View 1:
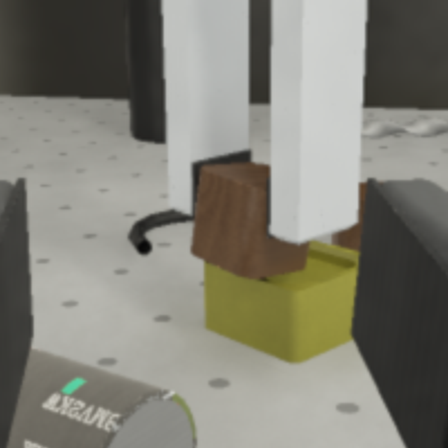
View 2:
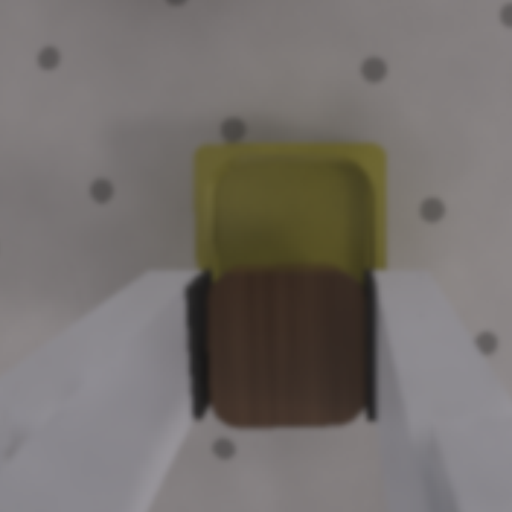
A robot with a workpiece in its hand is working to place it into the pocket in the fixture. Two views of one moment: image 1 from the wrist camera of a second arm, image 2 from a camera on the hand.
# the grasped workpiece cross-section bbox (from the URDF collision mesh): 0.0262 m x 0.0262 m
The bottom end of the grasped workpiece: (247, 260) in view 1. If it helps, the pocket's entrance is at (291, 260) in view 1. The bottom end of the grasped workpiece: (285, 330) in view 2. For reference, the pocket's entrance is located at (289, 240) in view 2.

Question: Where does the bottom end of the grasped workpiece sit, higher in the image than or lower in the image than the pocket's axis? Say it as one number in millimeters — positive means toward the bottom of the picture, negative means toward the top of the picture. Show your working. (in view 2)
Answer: Leading end at (285, 330), pocket at (289, 240)
Gap along the axis ≈ 4.0 mm
Pushed straight in, it lands at (286, 324)
Its miss has a component of 84.9 px toward the bottom of the picture
Scale that way ≈ 4.89 px/mm
Offset = 84.9 / 4.89 = 17.4 mm
Final answer: 17.4
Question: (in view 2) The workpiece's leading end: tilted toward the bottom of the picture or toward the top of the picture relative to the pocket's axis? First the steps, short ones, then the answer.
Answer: Leading end at (285, 330)
20 mm back along its center line: (286, 347)
If it were straight, that would be at (276, 360)
The difference has a component of 13.3 px toward the top of the picture
At about 5.61 px/mm, that's 13.3 / 5.61 = 2.4 mm
Its rear end leans asin(2.4 / 20) = 7° that way, so its leading end points toward the bottom of the picture
Final answer: Down
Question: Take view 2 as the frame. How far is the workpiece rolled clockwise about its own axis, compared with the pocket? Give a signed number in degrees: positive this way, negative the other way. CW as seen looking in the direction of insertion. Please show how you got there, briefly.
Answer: Across its leading end, its midline runs from (219, 330) to (351, 328)
Matched to the pocket, that would run from (219, 330) to (351, 328)
So it's rolled about 0°
Final answer: 0
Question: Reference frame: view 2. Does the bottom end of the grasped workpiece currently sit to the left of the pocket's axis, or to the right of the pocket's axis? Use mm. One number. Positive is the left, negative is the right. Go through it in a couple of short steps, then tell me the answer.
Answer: Leading end at (285, 330), pocket at (289, 240)
Gap along the axis ≈ 4.0 mm
Pushed straight in, it lands at (286, 324)
Its miss has a component of 5.0 px to the left
Scale that way ≈ 4.97 px/mm
Offset = 5.0 / 4.97 = 1.0 mm
Final answer: 1.0
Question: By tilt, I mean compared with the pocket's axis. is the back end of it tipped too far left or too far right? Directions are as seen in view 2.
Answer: right
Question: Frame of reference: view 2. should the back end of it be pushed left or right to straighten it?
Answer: left
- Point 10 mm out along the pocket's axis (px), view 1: (292, 227)
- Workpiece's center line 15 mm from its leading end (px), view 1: (255, 208)
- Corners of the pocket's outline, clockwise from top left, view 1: (217, 260), (288, 238), (367, 259), (295, 285)
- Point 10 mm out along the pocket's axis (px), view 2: (285, 247)
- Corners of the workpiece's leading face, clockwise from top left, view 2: (217, 264), (350, 263), (351, 392), (221, 395)
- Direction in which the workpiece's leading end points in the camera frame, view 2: [-0.14, -0.02, 0.99]
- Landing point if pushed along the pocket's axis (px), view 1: (247, 273)
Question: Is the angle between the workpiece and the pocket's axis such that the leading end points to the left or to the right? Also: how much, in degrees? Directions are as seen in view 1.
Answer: 9° left
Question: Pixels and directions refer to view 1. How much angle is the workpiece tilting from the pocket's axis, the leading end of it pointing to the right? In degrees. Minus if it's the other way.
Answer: -9
